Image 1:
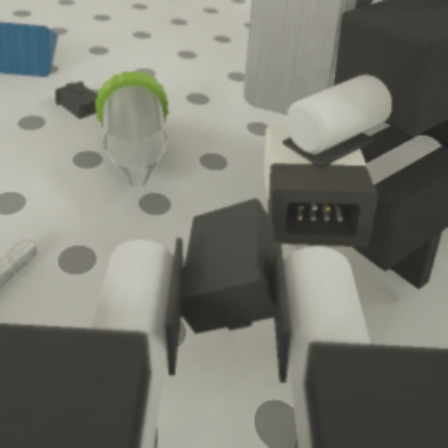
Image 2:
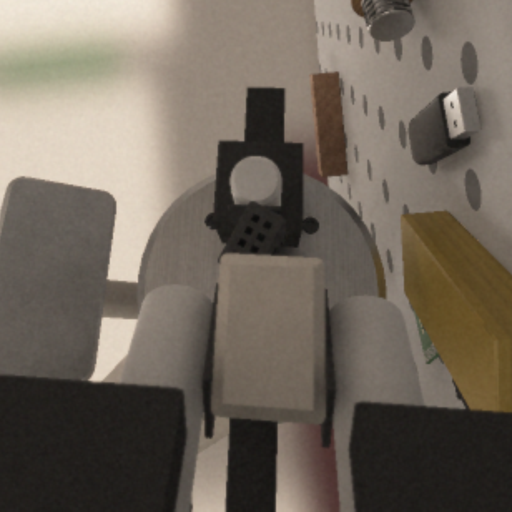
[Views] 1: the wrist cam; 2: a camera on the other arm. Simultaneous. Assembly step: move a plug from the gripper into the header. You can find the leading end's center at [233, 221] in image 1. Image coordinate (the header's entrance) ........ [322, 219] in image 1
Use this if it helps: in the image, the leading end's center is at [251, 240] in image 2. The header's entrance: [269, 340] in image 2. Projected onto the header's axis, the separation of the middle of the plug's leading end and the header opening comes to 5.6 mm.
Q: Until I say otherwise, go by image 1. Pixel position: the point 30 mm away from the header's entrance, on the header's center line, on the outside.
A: [355, 369]

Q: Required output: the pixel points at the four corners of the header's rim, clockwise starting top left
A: [287, 201], [361, 204], [355, 236], [285, 233]

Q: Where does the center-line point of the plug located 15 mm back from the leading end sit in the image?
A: [227, 290]

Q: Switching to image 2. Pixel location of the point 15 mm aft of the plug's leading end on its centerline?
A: [256, 249]

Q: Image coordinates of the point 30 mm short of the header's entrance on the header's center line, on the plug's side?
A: [269, 345]

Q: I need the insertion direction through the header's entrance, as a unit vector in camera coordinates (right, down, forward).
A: [-0.07, -0.40, -0.91]

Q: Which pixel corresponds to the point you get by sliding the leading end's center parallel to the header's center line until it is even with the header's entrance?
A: [250, 233]

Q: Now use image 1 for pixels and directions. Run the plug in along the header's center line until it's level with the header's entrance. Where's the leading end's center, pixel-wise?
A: [233, 200]

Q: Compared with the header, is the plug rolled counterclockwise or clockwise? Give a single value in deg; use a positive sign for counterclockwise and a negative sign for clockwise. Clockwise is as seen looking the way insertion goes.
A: 27

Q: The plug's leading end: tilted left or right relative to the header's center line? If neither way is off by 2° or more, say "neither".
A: Right

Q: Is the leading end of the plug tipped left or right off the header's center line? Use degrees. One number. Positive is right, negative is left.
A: 4

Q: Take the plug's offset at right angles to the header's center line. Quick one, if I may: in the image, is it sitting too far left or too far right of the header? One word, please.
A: left

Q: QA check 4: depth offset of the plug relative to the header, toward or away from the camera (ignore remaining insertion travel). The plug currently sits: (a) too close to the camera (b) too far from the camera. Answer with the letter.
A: a

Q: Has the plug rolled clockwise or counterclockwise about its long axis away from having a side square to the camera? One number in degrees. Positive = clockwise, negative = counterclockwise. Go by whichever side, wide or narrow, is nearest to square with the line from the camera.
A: -30

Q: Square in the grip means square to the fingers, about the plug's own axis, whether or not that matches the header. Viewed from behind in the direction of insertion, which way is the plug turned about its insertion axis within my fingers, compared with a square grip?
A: Anticlockwise

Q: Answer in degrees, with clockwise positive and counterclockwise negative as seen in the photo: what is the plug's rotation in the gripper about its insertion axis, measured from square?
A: -27°

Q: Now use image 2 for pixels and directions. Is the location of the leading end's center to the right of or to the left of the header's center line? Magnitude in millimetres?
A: Left, 2.7 mm
